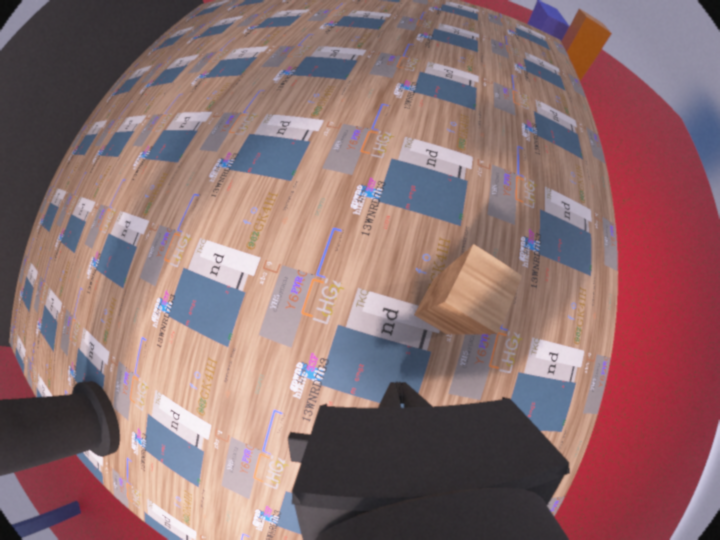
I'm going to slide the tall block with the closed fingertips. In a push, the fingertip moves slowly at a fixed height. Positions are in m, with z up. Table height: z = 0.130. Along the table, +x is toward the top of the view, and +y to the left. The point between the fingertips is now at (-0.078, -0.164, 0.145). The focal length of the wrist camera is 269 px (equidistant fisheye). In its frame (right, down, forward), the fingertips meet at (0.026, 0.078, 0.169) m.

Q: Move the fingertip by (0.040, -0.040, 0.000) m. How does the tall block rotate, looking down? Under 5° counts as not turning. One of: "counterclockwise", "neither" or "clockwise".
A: counterclockwise
